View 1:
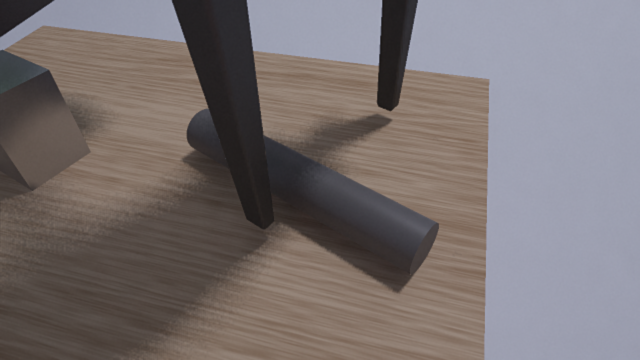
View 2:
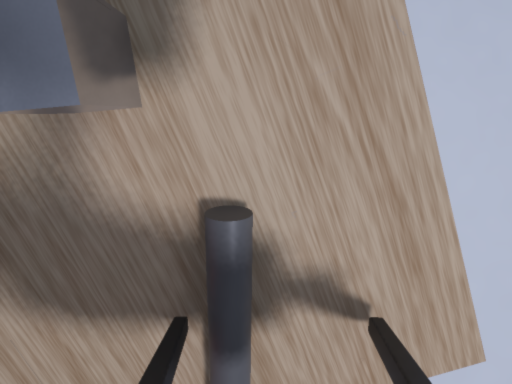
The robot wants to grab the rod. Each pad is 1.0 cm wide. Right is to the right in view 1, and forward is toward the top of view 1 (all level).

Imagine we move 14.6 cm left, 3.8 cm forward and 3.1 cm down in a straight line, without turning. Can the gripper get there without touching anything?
No
